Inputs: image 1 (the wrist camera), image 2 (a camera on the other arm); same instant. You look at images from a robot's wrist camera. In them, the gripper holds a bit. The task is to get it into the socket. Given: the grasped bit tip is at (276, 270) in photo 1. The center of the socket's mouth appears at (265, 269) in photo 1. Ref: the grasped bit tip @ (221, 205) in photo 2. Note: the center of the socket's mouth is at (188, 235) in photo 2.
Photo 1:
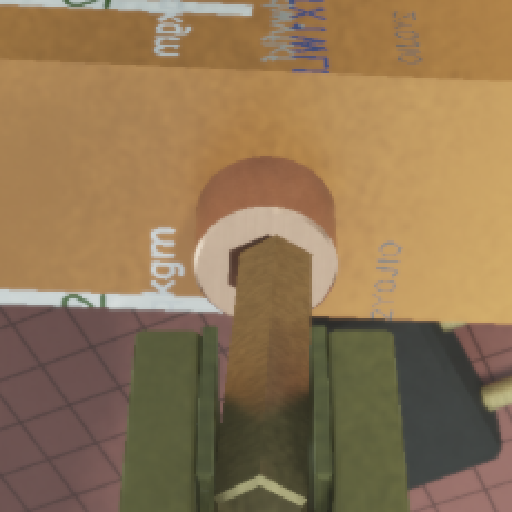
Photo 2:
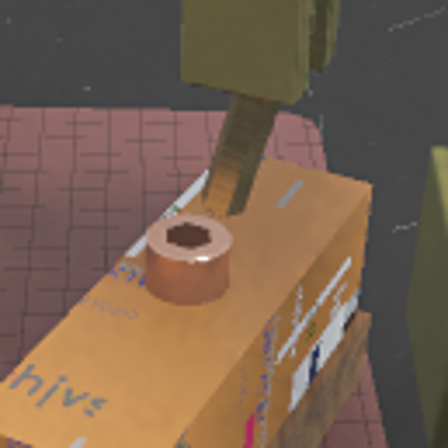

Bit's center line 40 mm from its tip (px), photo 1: (263, 468)
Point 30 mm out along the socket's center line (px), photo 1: (266, 450)
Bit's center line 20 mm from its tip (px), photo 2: (251, 114)
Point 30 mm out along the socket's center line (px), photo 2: (196, 94)
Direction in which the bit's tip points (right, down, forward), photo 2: [-0.23, 0.78, 0.58]
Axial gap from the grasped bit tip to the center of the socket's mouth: 9.0 mm
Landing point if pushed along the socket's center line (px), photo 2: (218, 247)
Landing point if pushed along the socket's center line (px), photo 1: (275, 221)
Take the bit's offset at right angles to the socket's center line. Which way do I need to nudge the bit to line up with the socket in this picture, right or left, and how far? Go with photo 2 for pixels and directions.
Left, 5.7 mm
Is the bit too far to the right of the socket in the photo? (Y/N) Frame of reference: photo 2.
Y
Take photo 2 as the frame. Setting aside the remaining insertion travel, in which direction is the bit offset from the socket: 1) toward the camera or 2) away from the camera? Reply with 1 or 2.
1
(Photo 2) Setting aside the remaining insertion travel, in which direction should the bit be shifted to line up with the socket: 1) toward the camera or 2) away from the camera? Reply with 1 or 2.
2
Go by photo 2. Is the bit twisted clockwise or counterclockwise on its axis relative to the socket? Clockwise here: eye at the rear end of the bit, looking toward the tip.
Counterclockwise
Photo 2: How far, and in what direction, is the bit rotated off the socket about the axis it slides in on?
3 degrees counterclockwise
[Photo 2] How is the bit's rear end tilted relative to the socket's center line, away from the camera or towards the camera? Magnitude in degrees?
Towards, 2 degrees
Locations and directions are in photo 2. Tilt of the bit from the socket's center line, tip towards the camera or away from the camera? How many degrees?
Away, 2 degrees
